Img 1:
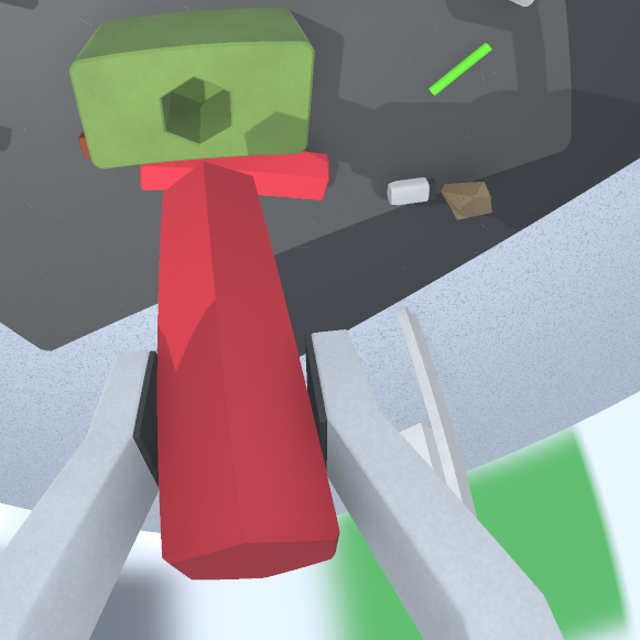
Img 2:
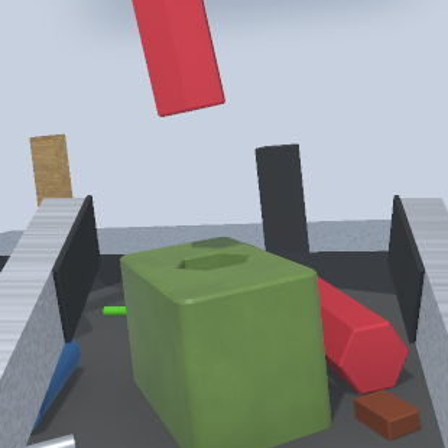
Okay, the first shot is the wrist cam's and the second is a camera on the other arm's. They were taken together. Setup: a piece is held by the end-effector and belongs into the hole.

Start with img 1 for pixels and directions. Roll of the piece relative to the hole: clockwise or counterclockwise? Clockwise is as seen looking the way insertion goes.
counterclockwise
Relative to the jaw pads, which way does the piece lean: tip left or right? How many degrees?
5 degrees left
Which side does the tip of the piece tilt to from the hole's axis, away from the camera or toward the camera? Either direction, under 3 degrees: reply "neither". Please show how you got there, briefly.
If it were straight, the piece would be seen about 38° from end-on
It's seen about 32° from end-on
Its tail end leans 38 - 32 = 6° toward the camera, so its tip points away from the camera
So: away
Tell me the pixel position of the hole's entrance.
(197,112)
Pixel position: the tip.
(212,204)
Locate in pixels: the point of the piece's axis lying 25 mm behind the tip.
(216,244)
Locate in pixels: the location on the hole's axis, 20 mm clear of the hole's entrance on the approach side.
(196,131)
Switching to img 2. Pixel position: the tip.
(193,110)
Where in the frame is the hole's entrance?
(213,260)
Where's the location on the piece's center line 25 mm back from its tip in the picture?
(182,61)
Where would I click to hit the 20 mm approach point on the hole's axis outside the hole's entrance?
(208,220)
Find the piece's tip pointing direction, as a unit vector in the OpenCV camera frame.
[0.21, 0.98, 0.06]
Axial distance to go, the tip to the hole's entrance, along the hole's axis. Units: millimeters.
75.0 mm
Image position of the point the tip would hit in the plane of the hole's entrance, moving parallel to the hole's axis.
(209,258)
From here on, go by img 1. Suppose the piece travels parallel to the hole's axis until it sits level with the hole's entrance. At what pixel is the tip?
(209,112)
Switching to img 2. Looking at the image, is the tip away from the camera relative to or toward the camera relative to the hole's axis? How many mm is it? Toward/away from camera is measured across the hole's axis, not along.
5.9 mm away
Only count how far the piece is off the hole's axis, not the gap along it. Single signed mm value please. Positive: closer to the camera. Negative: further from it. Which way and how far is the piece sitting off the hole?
-5.9
